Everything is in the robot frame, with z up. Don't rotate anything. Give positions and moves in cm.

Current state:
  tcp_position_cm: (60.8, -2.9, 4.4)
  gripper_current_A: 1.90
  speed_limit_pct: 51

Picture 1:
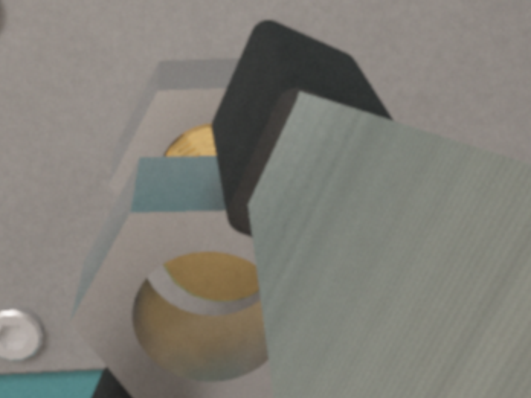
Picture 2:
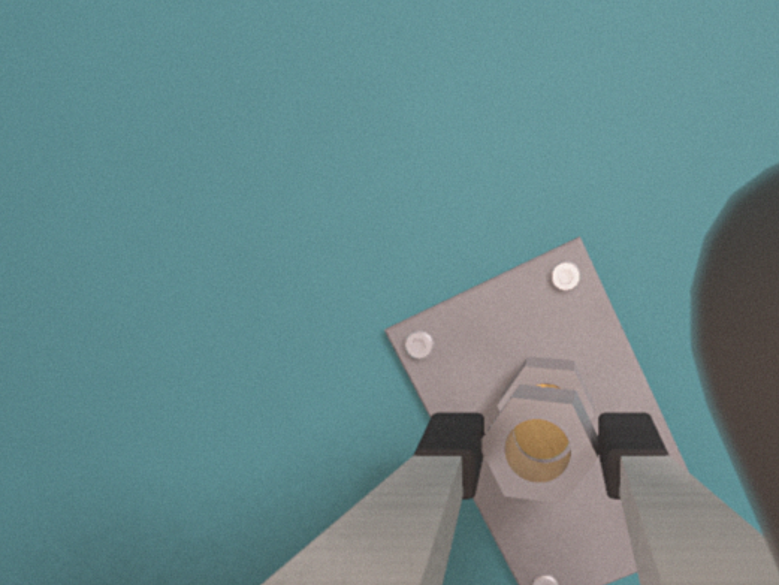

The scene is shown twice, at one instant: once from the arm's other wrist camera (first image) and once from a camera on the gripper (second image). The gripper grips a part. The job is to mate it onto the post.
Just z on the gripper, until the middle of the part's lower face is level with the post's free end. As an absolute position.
(60.8, -2.9, 4.1)
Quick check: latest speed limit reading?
51%
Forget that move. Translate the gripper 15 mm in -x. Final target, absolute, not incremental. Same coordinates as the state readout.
(59.3, -2.9, 4.4)
